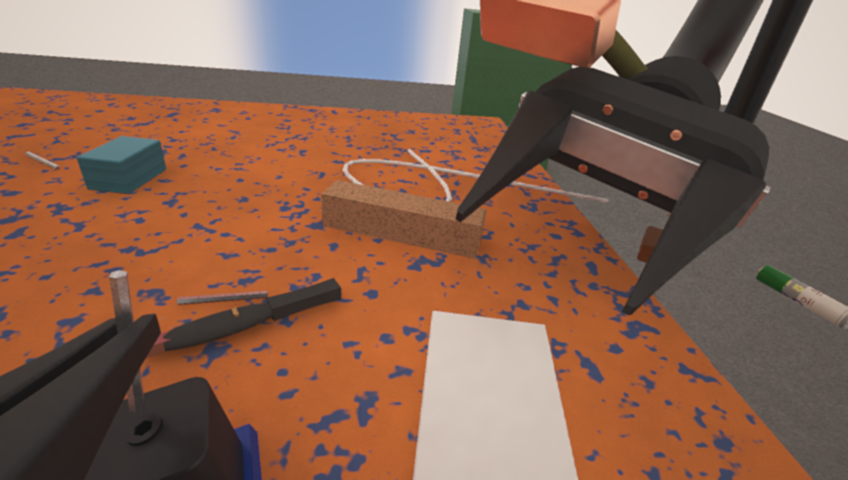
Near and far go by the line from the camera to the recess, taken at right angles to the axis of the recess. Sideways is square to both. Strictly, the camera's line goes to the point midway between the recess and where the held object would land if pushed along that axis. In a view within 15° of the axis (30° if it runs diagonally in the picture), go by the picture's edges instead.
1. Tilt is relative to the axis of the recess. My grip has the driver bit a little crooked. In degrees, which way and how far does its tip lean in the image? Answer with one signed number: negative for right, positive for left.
17°
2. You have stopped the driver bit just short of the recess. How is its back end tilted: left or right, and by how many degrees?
Right, 17°
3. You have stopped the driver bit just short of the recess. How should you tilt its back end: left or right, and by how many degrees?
Left, 17°
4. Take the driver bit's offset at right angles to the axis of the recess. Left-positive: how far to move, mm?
1 mm
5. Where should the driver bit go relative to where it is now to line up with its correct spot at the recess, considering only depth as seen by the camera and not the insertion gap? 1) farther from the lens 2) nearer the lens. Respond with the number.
2
